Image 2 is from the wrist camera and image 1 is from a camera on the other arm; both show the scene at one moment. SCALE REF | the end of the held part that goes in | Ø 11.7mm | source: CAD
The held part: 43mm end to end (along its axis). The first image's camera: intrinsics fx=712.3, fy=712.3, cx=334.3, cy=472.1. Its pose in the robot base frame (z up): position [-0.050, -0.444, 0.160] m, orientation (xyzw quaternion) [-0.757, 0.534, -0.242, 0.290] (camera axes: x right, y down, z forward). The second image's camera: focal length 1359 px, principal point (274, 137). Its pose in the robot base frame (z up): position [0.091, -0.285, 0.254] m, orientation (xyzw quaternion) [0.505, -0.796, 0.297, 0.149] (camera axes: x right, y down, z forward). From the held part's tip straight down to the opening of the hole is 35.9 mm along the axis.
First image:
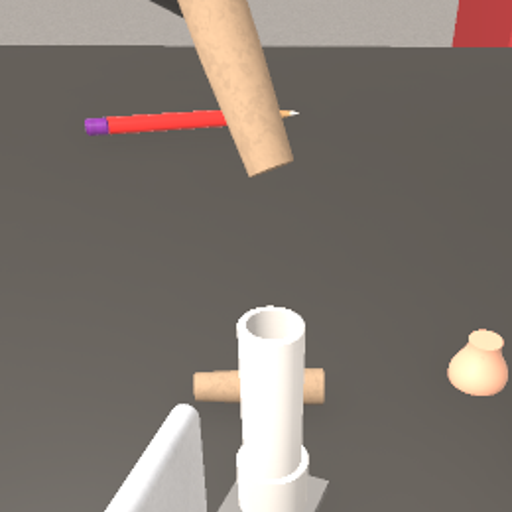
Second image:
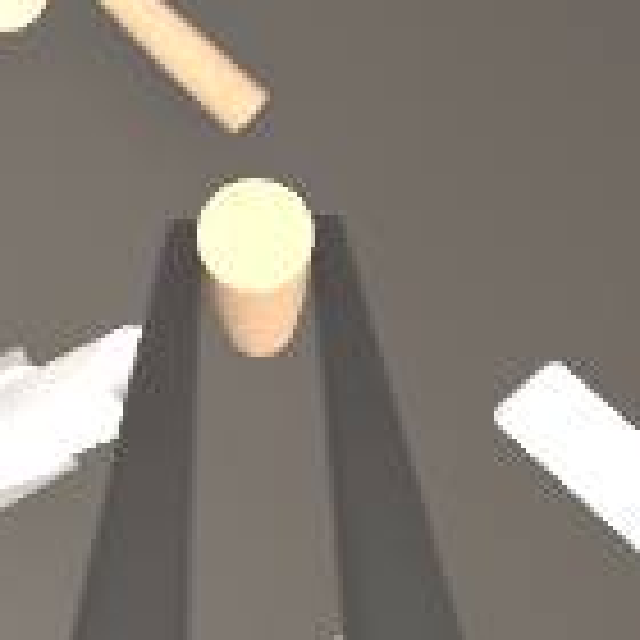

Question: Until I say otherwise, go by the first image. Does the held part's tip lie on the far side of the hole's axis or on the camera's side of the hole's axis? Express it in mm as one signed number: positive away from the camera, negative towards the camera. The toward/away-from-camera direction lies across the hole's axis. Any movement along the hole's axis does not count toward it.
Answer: +0.7
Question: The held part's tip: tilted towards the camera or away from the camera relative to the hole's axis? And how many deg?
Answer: Towards, 26 deg
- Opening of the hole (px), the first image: (271, 324)
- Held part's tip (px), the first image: (271, 168)
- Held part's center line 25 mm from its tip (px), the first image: (223, 30)
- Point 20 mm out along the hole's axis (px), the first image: (270, 245)
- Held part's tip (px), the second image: (259, 321)
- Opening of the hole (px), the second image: (140, 375)
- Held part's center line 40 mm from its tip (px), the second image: (255, 241)
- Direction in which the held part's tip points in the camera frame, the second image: [0.00, 0.34, 0.94]
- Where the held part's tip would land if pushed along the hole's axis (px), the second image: (138, 371)
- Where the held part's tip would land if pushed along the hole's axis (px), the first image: (272, 322)
